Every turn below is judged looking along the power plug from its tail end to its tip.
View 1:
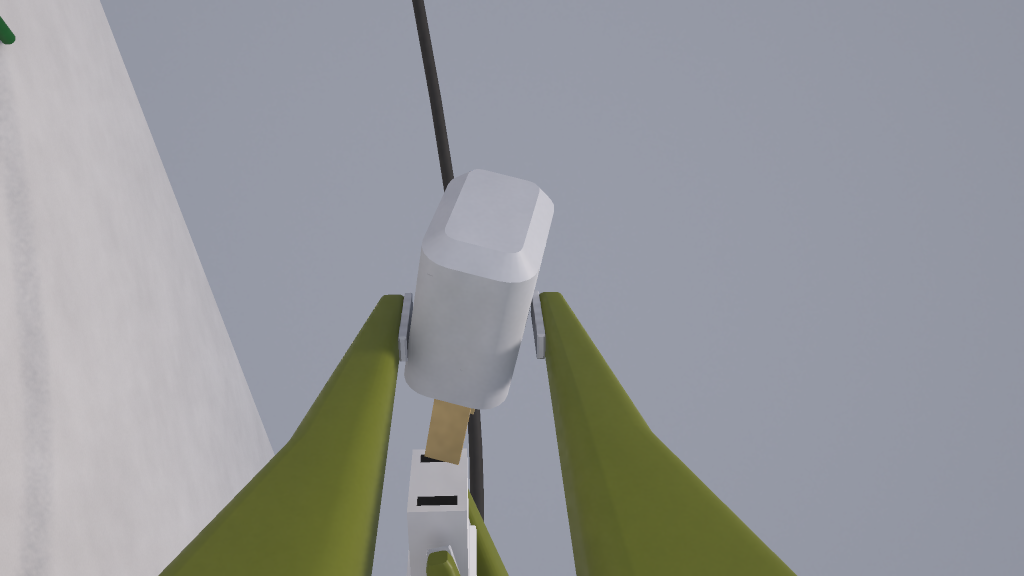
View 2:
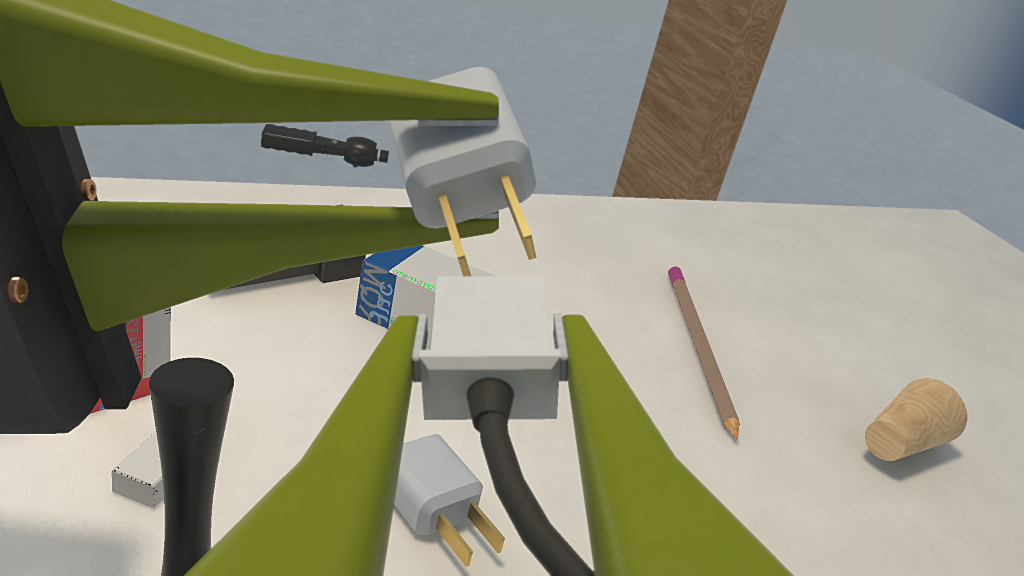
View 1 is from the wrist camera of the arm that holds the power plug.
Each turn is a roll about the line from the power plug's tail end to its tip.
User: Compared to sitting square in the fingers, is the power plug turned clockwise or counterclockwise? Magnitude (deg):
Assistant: 13° clockwise
